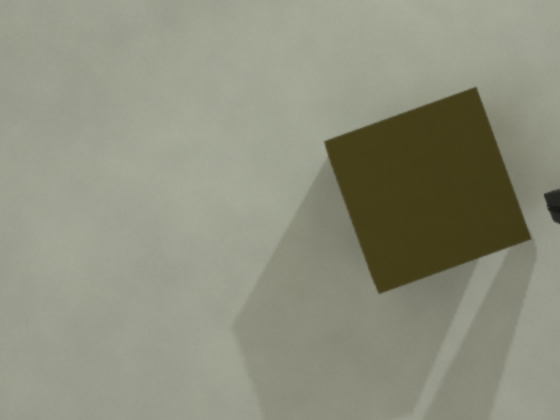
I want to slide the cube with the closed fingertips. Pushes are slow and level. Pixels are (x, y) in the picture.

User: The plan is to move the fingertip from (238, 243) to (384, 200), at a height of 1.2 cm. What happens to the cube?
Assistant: It slides along with almost no turn.
